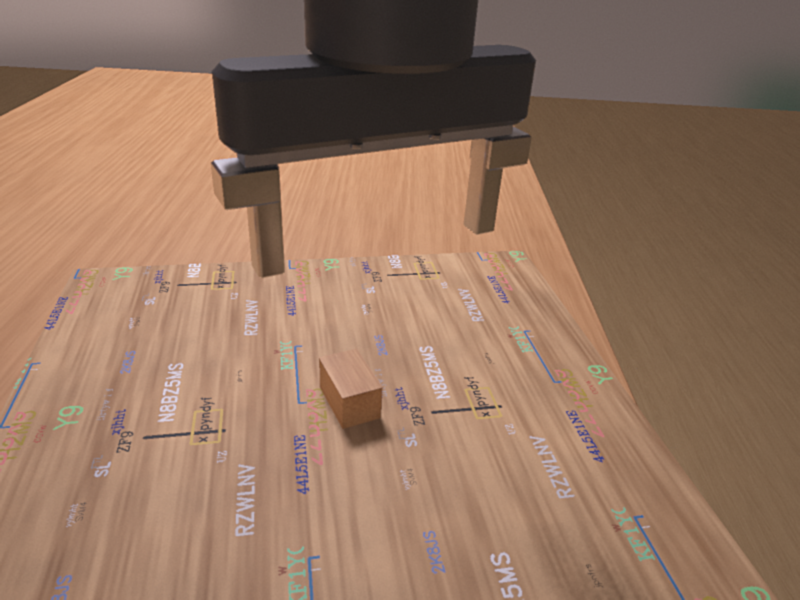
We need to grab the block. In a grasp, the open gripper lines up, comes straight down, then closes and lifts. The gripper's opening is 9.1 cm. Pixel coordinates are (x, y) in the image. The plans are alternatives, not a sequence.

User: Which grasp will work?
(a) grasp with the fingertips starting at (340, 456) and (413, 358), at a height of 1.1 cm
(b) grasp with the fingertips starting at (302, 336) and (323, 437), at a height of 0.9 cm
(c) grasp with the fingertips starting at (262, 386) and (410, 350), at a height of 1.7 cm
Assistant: (c)

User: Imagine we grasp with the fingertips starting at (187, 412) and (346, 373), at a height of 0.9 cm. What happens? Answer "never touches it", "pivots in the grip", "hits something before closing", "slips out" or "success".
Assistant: hits something before closing

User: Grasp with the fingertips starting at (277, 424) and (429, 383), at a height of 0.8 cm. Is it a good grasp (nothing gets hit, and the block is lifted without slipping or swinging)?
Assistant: Yes
